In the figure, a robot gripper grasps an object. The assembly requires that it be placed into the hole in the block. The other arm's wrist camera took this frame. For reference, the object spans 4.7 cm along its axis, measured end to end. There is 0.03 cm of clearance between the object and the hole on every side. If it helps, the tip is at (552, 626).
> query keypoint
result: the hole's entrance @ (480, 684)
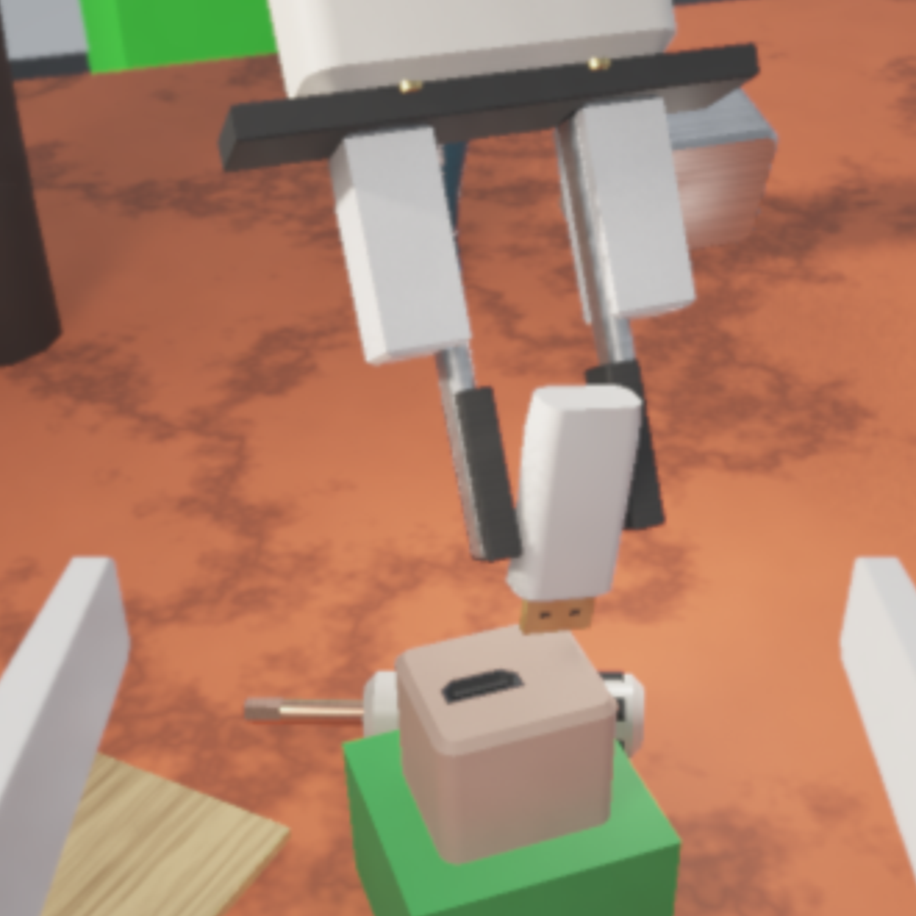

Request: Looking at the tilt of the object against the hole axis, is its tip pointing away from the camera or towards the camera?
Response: towards
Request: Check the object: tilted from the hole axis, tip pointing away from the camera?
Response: no
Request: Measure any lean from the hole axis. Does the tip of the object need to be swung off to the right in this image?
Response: Yes.
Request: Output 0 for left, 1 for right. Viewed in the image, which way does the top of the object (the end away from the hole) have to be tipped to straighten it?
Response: 0
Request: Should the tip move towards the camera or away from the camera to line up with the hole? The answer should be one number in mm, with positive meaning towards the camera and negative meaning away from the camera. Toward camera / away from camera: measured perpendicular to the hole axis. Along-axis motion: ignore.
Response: 1
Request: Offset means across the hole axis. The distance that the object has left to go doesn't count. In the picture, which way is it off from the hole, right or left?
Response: right
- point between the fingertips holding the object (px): (569, 542)
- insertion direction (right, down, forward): [0.01, 0.79, 0.62]
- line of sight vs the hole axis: 49.7 degrees
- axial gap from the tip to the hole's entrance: 14 mm
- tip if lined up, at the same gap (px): (479, 628)
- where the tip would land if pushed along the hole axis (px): (551, 682)
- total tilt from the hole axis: 9.8 degrees
